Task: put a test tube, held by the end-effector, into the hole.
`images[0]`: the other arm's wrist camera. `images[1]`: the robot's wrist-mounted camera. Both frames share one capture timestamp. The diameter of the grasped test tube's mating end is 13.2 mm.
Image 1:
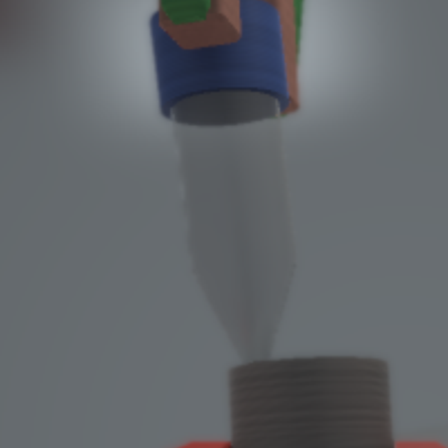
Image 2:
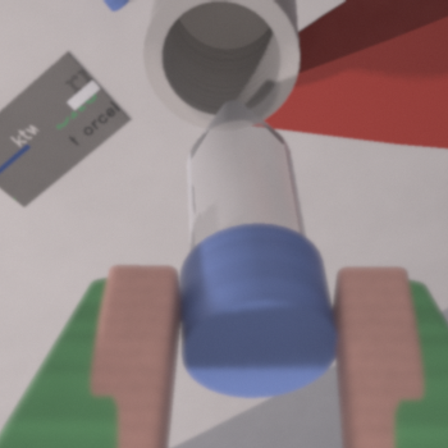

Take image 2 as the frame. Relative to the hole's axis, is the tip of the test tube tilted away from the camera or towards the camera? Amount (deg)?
1.5° towards
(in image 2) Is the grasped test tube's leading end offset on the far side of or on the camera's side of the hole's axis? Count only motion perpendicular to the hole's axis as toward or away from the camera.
Far side
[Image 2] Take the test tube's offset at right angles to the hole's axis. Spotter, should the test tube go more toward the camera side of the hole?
Yes
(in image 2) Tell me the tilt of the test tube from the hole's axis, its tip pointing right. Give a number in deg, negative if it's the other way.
-5.5
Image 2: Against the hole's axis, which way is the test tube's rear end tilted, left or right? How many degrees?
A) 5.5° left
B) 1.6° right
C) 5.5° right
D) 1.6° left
C
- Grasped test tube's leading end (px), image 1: (256,361)
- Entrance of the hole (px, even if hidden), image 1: (308,367)
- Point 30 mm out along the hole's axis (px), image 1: (294,130)
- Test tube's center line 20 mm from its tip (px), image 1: (236,200)
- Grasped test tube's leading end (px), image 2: (233,111)
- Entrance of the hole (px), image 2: (221,62)
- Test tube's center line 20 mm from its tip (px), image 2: (244,209)
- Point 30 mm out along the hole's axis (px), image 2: (209,210)
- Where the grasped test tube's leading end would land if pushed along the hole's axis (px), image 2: (233,106)
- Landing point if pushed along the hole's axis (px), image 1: (256,370)
